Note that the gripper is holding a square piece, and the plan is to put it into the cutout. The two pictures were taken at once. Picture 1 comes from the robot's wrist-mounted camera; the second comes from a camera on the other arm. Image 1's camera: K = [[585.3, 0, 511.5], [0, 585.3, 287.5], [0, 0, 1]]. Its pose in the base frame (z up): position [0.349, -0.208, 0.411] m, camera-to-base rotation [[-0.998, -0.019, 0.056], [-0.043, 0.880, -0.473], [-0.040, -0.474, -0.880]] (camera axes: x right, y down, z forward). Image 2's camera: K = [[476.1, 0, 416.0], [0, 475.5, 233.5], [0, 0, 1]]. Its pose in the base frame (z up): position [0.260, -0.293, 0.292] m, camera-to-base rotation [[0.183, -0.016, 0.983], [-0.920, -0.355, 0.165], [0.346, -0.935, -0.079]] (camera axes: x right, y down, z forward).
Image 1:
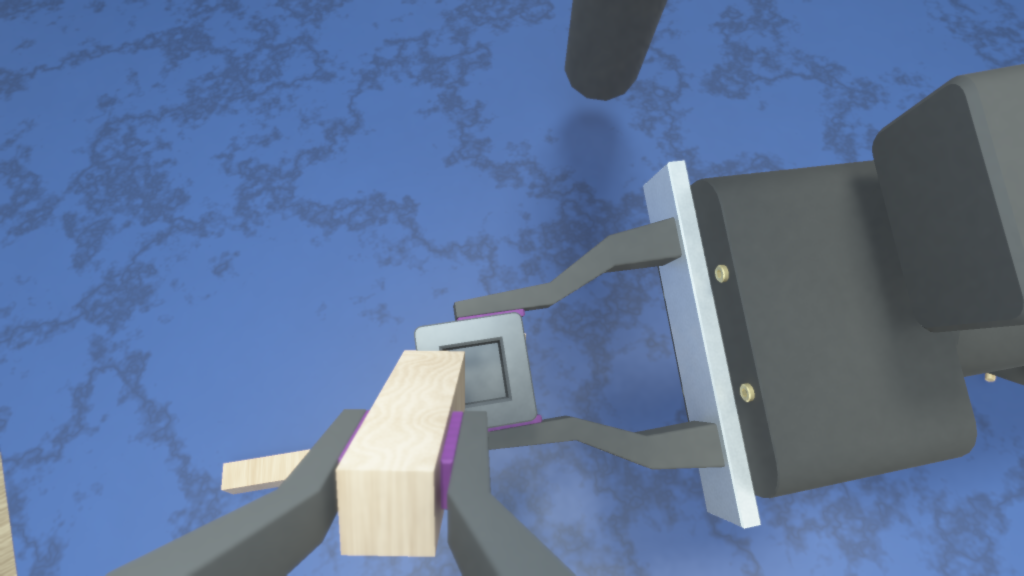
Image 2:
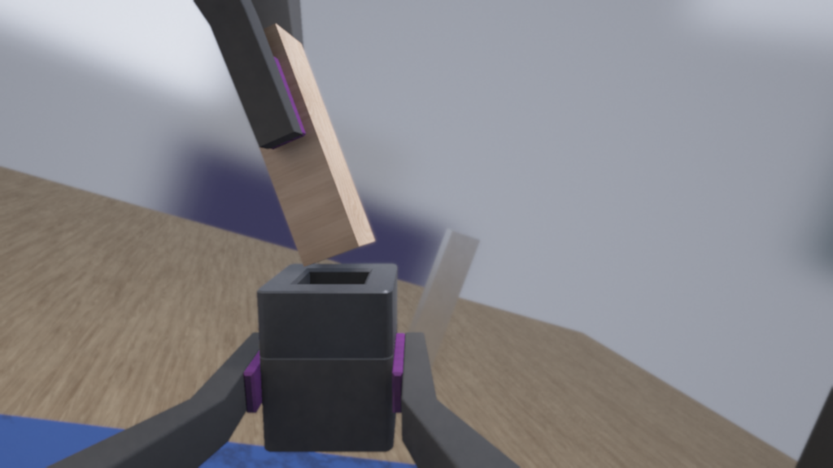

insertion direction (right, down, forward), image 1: [-0.07, 0.15, 0.99]
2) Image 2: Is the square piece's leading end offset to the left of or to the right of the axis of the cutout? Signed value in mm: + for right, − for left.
2
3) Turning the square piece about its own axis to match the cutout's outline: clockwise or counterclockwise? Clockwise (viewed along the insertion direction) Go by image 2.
counterclockwise
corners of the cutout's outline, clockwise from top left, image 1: (442,348), (499,339), (509,398), (450,407)
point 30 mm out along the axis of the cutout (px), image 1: (477,371)
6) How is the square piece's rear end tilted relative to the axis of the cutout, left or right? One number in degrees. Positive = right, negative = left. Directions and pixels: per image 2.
-18.9
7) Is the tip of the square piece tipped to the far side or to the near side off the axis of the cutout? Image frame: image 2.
near side
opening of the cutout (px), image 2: (334,275)
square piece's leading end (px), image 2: (341,253)
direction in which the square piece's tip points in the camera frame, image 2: [0.35, 0.94, 0.00]
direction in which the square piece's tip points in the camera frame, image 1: [0.01, -0.22, 0.98]
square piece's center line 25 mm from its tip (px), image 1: (418,423)
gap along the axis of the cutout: 3 mm
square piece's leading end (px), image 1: (435,379)
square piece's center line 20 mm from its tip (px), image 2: (313,180)
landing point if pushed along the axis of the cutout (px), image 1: (435,379)
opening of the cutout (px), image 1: (475,373)
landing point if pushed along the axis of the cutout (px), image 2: (341,266)
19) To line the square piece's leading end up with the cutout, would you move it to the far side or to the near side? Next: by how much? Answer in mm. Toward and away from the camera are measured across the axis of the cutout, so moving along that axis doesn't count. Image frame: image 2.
near side, 10 mm
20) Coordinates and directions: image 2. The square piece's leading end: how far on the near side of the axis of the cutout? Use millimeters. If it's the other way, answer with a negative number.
-10
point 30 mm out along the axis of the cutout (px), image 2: (331,146)
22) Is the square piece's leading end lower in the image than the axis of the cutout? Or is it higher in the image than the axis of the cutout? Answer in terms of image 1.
lower
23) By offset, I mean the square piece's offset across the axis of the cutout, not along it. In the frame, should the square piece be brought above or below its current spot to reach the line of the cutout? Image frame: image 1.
Above
